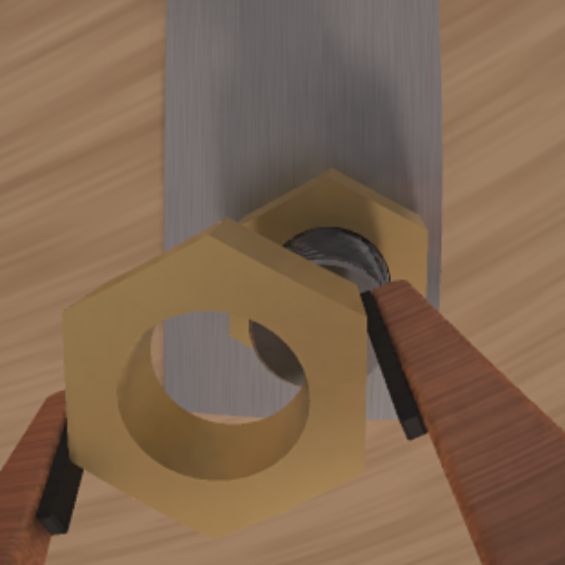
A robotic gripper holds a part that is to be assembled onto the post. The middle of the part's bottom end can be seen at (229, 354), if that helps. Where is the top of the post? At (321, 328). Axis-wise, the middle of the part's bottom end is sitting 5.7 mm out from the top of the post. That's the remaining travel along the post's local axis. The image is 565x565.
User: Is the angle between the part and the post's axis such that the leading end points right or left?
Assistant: left
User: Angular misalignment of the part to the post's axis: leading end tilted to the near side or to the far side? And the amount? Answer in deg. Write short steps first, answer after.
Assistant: If it were straight, the part would be seen about 22° from end-on
It's seen about 19° from end-on
Its back end leans 22 - 19 = 3° to the near side, so its leading end points to the far side
So: 3° to the far side
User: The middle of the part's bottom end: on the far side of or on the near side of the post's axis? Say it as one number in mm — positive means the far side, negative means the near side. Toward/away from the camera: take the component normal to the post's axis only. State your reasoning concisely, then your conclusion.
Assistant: Leading end at (229, 354), post at (321, 328)
Gap along the axis ≈ 5.7 mm
Pushed straight on, it lands at (235, 342)
Its miss has a component of 38.2 px to the far side
Scale that way ≈ 5.71 px/mm
Offset = 38.2 / 5.71 = 6.7 mm
So: 6.7
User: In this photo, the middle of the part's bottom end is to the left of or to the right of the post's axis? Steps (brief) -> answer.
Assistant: Leading end at (229, 354), post at (321, 328)
Gap along the axis ≈ 5.7 mm
Pushed straight on, it lands at (235, 342)
Its miss has a component of 76.1 px left
Scale that way ≈ 6.27 px/mm
Offset = 76.1 / 6.27 = 12.1 mm
So: left
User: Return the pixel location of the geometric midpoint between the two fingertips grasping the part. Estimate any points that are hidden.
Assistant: (223, 354)
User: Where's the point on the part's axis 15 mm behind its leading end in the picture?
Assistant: (217, 386)
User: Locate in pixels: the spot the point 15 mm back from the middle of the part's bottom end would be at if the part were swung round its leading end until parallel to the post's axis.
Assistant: (210, 389)
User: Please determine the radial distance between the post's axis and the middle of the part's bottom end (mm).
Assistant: 13.9
